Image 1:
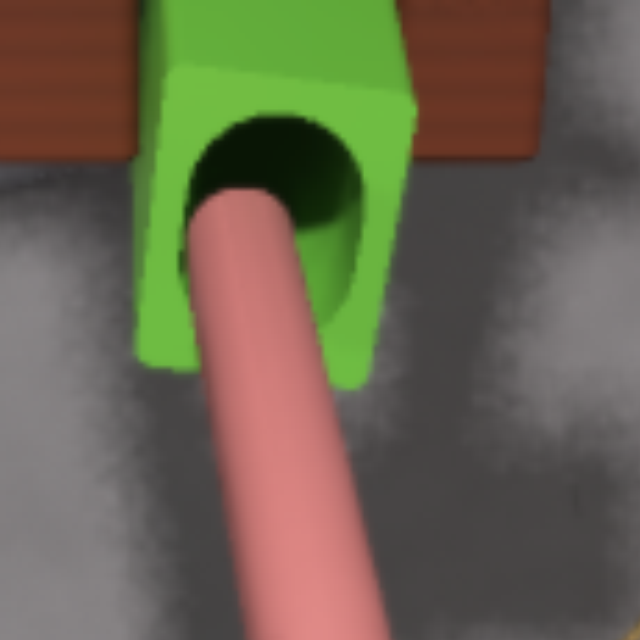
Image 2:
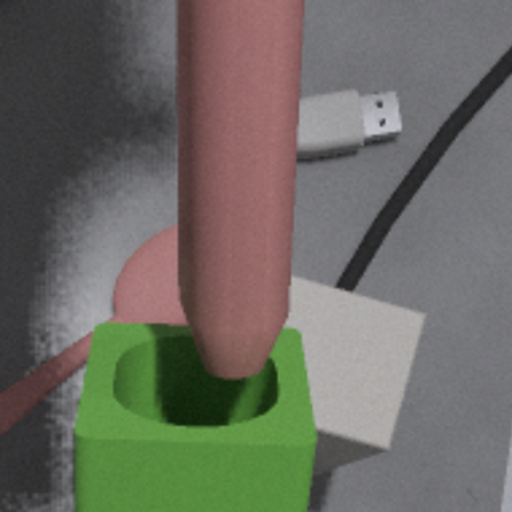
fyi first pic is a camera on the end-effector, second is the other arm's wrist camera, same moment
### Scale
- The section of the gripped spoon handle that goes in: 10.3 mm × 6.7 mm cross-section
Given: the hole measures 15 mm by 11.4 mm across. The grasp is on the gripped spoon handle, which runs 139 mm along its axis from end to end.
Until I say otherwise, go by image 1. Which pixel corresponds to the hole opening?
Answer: [271, 234]

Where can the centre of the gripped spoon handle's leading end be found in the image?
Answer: [235, 241]

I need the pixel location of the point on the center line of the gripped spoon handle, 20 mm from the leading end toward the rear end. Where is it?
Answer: [267, 400]

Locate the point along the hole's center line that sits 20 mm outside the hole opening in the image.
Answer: [287, 390]

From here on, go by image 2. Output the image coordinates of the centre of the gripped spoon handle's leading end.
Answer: [231, 359]

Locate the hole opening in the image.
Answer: [195, 378]

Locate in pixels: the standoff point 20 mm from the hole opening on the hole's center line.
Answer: [215, 66]

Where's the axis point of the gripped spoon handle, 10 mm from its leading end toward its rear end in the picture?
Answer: [234, 213]

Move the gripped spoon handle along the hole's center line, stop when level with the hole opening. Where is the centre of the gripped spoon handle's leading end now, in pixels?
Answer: [229, 378]

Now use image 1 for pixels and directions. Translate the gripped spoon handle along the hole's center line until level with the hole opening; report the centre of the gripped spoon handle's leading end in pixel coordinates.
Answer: [234, 231]

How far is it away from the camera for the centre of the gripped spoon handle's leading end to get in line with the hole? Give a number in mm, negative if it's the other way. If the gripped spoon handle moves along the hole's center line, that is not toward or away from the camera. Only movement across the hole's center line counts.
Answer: 0.5

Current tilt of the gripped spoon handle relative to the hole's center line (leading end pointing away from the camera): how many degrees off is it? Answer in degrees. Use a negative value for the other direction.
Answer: -1

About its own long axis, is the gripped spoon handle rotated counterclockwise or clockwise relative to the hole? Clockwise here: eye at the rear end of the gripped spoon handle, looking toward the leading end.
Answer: Counterclockwise

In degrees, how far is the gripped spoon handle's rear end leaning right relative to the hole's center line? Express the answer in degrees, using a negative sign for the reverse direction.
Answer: 3

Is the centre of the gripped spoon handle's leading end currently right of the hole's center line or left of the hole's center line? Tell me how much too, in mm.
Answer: 2.3 mm left

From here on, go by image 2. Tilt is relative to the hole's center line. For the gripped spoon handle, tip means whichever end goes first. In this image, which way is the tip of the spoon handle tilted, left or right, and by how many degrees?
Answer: Right, 3 degrees

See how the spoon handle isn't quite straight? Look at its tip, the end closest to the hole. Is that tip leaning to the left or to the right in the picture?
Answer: Right
